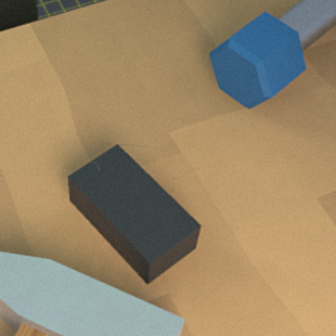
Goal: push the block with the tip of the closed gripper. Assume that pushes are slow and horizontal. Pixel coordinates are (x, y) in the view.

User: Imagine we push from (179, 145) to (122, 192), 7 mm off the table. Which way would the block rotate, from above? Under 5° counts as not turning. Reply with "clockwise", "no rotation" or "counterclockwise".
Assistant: counterclockwise
